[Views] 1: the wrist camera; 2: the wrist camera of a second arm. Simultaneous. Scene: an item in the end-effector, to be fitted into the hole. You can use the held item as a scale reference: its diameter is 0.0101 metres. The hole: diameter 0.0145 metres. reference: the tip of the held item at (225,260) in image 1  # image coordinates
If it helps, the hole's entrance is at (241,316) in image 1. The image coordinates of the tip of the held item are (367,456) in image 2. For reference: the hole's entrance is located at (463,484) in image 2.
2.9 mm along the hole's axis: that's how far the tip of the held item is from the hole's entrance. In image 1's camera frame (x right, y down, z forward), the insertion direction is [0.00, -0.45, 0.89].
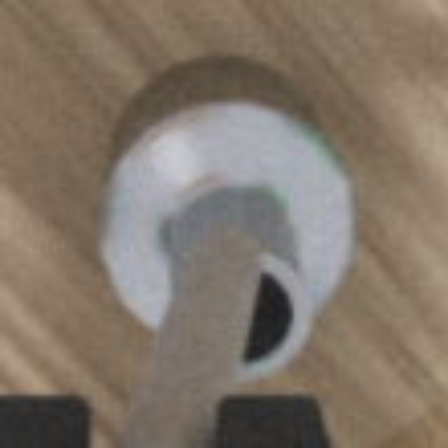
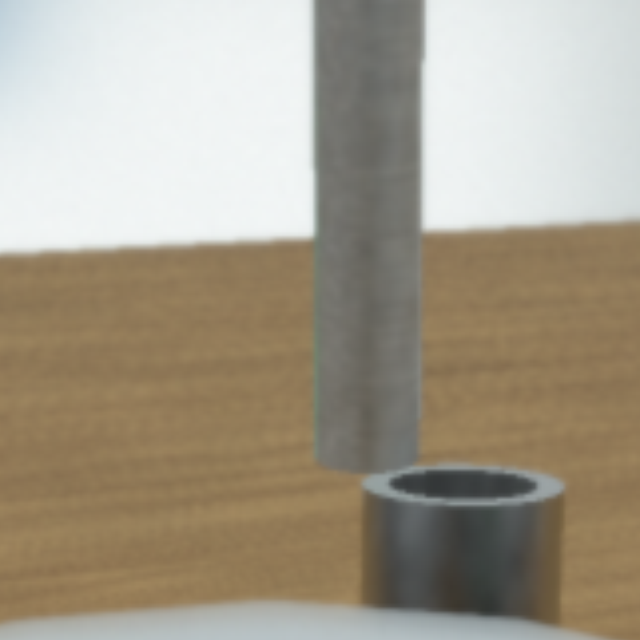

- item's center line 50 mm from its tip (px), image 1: (176,423)
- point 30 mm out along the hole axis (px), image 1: (255,408)
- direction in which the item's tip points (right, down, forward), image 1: [0.14, -0.45, 0.88]
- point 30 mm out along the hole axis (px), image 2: (470,172)
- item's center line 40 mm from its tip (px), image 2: (368,36)
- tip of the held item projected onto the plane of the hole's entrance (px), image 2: (367,486)
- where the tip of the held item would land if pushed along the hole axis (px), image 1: (224,253)
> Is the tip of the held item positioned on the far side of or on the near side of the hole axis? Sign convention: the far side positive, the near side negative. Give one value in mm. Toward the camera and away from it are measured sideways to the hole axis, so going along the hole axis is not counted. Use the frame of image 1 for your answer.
-9
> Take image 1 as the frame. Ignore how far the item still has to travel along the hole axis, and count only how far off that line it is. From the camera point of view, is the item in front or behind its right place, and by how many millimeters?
In front, 9 mm
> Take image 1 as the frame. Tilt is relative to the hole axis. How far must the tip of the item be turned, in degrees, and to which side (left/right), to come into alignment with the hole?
8 degrees, left
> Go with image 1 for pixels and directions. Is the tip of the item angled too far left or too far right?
Too far right
